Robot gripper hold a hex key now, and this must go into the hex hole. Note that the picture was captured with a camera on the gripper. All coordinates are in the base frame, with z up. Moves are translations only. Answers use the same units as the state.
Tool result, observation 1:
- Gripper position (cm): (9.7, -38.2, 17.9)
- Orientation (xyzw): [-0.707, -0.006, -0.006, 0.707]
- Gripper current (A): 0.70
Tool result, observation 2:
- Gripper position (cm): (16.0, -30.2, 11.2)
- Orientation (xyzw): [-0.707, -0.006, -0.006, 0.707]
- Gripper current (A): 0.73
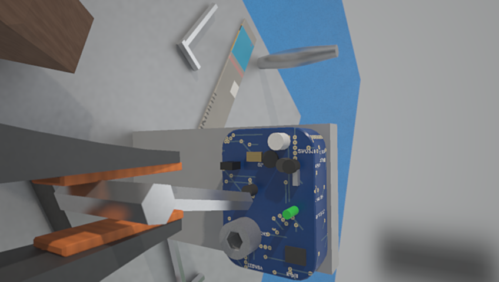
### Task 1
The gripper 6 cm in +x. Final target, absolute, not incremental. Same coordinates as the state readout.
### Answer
(22.0, -30.2, 11.2)

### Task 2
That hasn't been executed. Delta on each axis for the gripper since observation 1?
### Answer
(6.3, 8.0, -6.7)

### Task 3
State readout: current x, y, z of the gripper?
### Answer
(16.0, -30.2, 11.2)
